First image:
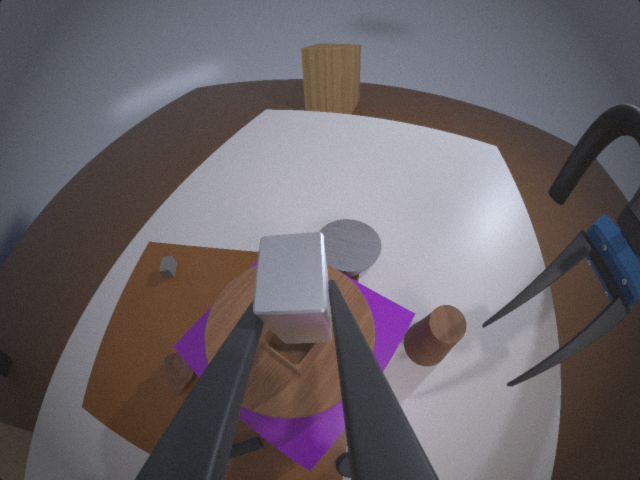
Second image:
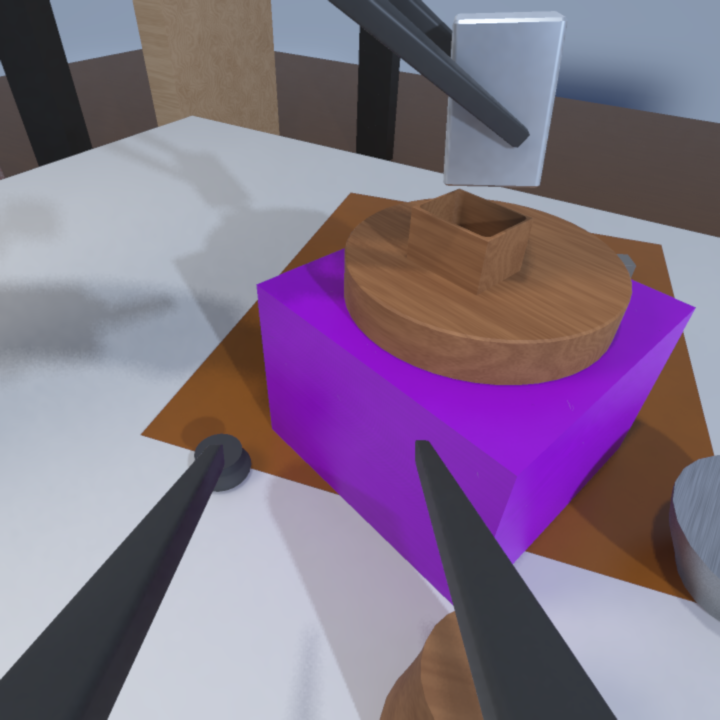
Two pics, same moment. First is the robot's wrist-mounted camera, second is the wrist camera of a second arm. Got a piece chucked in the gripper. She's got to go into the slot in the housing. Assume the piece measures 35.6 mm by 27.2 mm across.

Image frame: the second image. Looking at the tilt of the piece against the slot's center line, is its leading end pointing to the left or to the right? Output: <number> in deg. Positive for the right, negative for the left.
5
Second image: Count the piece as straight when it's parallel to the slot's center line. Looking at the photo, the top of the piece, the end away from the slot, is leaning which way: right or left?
left
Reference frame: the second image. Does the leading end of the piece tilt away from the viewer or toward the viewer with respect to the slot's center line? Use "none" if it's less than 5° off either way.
none
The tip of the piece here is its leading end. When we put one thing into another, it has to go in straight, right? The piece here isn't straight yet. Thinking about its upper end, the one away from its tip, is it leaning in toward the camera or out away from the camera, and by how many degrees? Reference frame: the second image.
Out away from the camera, 2 degrees.
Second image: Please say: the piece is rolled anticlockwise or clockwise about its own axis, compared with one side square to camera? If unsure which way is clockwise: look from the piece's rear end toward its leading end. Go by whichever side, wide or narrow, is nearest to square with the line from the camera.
Anticlockwise
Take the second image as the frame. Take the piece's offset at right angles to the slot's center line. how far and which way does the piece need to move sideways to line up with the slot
4.1 mm left
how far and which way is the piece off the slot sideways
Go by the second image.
4.1 mm right
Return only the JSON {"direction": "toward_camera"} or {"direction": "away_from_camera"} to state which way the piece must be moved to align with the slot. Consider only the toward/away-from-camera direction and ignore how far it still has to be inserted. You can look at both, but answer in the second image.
{"direction": "away_from_camera"}
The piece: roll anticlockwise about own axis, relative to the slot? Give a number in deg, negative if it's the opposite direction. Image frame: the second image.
38
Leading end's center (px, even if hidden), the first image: [306, 313]
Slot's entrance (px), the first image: [296, 330]
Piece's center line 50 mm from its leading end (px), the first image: [290, 273]
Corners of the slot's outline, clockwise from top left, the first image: [297, 296], [333, 320], [296, 366], [260, 338]
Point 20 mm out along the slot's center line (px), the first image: [292, 318]
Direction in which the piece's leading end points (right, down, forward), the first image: [0.08, 0.58, 0.81]
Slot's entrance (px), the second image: [472, 212]
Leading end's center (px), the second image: [489, 175]
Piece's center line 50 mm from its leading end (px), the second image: [506, 26]
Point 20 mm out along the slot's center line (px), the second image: [481, 165]
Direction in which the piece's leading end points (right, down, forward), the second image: [0.03, 0.80, 0.60]
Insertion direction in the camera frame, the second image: [-0.04, 0.76, 0.65]
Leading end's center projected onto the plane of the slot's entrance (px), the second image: [480, 221]
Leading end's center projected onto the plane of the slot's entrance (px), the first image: [309, 324]
